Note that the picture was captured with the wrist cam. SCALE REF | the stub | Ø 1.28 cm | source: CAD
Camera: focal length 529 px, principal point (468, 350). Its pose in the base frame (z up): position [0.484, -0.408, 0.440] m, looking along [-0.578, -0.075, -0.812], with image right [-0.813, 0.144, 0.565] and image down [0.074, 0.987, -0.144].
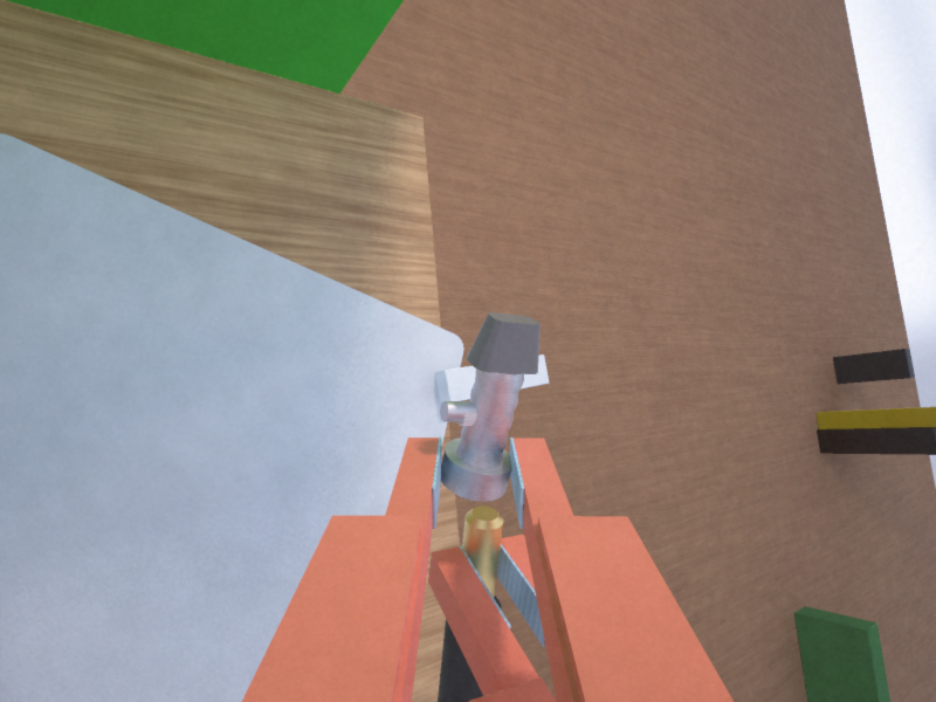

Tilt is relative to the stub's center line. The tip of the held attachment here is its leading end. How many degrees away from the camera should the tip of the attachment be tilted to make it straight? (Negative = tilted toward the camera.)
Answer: -3°
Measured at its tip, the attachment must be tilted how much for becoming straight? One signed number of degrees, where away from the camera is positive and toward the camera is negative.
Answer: -3°
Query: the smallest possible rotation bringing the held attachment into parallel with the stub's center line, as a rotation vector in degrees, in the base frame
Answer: [7, 1, 3]
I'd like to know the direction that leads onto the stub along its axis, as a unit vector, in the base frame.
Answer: [0.00, 0.92, -0.40]
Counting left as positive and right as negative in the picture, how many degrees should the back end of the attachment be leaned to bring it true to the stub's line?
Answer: 7°
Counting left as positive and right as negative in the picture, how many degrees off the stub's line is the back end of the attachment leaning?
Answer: -7°
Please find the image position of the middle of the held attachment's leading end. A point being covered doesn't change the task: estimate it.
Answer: (472, 480)
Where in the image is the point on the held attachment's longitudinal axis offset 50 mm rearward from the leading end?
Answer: (509, 335)
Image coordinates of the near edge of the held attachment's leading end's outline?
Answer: (469, 500)
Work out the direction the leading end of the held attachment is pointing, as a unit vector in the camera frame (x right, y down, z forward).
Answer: [-0.21, 0.92, 0.31]
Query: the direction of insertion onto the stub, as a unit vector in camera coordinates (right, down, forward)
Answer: [-0.09, 0.96, 0.26]
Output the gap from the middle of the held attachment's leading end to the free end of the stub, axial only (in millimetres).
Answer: 12 mm
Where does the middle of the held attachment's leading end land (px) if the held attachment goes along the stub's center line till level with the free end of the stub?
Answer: (469, 514)
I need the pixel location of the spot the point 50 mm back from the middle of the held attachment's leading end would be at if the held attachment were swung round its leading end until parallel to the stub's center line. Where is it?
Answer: (488, 329)
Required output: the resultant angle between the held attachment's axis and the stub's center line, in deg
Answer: 8°
